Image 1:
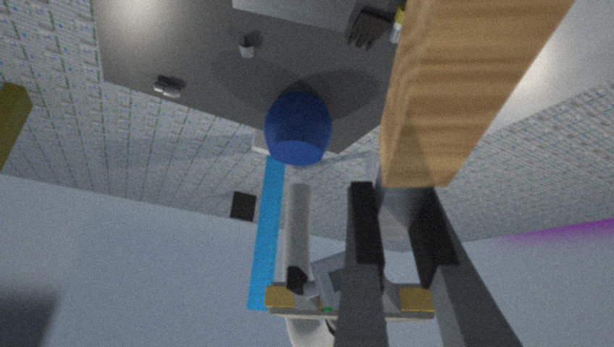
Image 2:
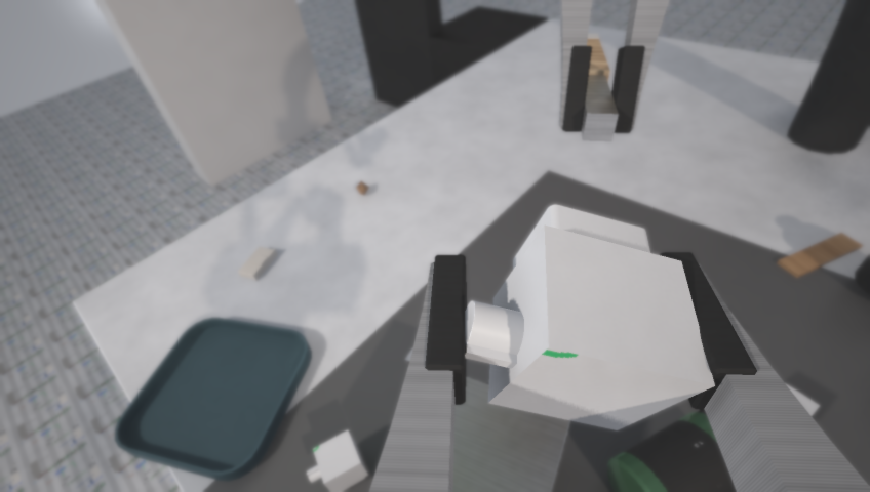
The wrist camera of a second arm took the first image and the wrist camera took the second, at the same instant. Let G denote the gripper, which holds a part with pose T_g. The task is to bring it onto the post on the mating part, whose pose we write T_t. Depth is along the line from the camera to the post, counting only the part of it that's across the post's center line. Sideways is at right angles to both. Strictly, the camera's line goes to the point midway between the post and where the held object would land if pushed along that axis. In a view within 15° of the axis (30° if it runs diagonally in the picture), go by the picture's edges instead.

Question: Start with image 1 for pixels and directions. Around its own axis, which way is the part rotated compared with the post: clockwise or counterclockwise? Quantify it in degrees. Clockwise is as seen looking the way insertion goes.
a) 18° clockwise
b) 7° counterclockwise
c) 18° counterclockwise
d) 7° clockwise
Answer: a

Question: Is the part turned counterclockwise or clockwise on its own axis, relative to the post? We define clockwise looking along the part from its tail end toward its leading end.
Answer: Clockwise

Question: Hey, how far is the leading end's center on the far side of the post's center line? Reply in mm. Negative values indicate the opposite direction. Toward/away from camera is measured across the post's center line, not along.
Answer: -6.5

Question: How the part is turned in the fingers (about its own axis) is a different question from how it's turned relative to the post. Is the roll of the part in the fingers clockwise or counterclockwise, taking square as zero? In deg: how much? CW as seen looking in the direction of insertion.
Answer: Clockwise, 18°

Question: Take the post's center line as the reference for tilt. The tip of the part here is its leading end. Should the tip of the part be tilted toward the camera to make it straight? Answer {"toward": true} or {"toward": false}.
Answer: {"toward": false}

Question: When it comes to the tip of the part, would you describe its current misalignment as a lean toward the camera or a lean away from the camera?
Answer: Toward
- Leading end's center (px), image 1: (340,279)
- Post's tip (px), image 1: (384,224)
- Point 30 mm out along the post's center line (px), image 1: (373,252)
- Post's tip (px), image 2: (599,127)
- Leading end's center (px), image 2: (574,246)
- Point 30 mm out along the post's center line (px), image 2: (610,175)
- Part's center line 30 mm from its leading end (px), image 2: (587,384)
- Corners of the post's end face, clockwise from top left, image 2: (587,113), (618,114), (612,141), (582,140)
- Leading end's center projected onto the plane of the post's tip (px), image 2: (563,117)
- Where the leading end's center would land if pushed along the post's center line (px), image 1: (346,234)
